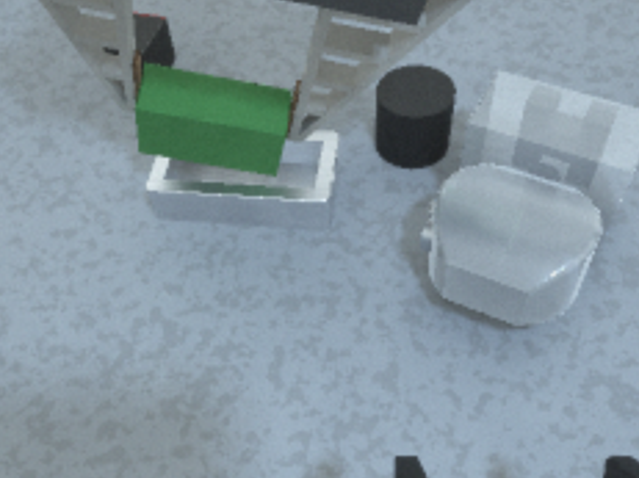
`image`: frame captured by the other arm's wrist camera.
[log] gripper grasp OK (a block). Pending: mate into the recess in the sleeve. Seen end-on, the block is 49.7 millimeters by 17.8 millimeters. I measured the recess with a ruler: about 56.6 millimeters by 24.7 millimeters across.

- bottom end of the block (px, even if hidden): (211, 144)
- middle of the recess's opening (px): (244, 159)
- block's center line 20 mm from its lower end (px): (214, 114)
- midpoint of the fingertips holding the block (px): (214, 120)
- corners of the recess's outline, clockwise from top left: (178, 133), (323, 141), (314, 188), (163, 179)
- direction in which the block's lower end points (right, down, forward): [-0.14, 0.31, 0.94]
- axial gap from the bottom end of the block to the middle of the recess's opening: 8.3 mm
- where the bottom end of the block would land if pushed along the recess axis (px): (215, 161)
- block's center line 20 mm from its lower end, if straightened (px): (202, 101)

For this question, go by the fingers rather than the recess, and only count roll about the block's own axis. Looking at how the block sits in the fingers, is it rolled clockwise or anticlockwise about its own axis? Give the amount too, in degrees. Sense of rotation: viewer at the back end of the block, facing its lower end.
0°

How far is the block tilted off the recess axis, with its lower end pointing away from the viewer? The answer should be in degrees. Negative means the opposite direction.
19

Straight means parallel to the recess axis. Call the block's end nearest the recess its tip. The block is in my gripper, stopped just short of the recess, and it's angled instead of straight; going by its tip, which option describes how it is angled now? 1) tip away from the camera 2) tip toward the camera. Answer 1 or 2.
1

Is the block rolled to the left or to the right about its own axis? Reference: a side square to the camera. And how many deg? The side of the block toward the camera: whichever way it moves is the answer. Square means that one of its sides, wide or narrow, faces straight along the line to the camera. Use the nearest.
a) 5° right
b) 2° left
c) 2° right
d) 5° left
d

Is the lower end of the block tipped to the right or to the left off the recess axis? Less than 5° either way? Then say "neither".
left

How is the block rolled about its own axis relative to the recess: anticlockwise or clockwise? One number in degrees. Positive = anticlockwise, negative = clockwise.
3

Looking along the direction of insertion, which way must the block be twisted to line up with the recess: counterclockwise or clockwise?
clockwise
